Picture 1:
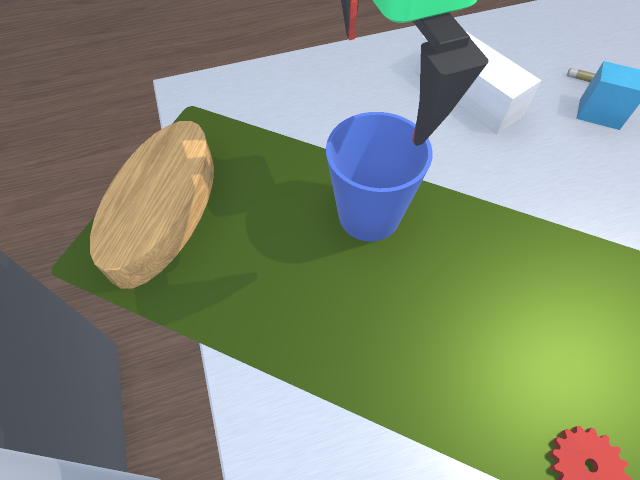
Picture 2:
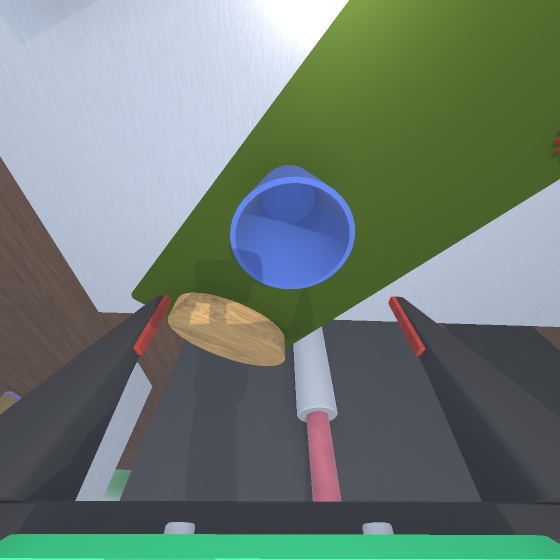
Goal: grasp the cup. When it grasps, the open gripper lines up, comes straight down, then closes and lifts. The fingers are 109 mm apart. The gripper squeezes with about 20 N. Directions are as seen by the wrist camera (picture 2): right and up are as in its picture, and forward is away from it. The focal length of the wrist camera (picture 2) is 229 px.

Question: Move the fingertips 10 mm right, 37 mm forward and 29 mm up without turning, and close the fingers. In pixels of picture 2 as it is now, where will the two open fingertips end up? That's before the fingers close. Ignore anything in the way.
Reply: [212, 249] and [377, 250]

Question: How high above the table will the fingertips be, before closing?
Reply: 103 mm

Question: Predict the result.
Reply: The fingers miss it, and close on air.

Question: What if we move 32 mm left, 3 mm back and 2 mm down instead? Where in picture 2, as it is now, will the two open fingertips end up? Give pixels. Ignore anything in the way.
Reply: [100, 303] and [325, 304]

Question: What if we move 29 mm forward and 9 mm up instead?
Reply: [192, 280] and [366, 281]

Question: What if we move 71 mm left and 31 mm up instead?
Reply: [27, 237] and [246, 237]

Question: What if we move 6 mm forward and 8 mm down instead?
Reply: [175, 312] and [383, 312]
